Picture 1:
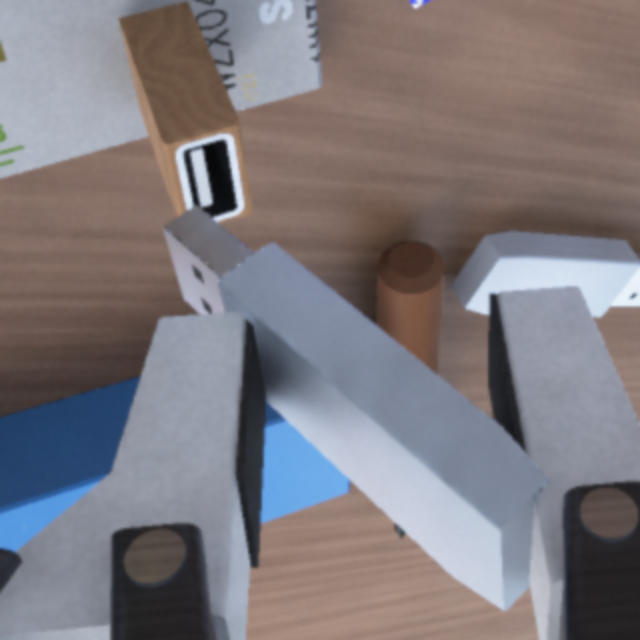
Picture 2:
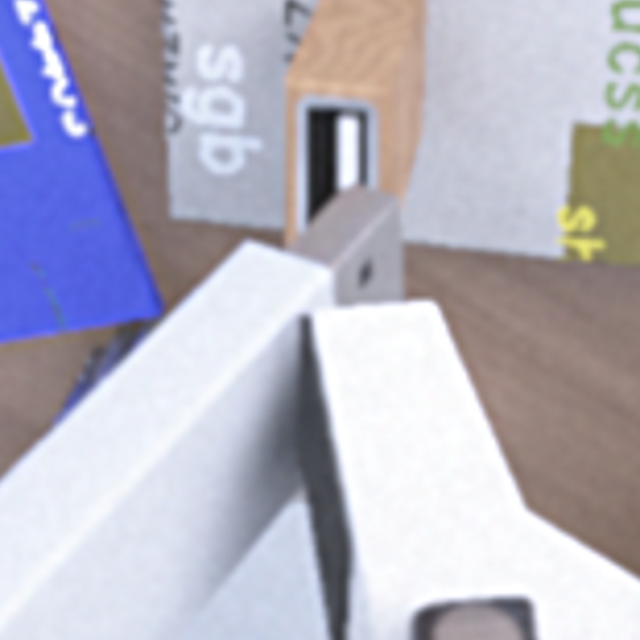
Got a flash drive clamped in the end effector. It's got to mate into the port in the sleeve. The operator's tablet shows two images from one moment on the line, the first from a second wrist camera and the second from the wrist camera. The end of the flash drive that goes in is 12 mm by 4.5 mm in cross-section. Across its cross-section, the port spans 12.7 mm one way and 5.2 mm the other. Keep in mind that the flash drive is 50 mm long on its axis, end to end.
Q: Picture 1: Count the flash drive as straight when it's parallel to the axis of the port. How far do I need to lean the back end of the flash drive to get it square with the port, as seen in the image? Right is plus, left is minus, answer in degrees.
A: -22°

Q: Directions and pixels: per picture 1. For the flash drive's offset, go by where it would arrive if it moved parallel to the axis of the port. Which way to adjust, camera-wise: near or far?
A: Far.

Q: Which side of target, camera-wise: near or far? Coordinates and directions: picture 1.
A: Near.

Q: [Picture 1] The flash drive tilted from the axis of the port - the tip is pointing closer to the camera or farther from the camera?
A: farther

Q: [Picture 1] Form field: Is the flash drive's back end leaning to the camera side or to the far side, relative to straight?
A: The back end leans 3° to the camera side.
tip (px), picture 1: (189, 252)
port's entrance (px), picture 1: (211, 181)
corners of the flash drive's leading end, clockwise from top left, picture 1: (161, 225), (196, 202), (215, 277), (183, 299)
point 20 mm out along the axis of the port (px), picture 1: (260, 309)
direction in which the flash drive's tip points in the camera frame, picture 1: [-0.71, -0.41, 0.57]
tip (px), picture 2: (378, 251)
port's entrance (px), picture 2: (336, 173)
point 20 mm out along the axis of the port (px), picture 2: (289, 310)
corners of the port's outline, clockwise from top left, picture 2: (305, 103), (368, 108), (366, 242), (306, 235)
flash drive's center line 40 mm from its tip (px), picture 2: (51, 609)
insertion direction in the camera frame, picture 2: [0.21, -0.39, 0.90]
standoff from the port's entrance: 10.0 mm
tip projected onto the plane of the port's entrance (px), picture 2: (396, 186)
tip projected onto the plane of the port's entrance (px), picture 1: (168, 190)
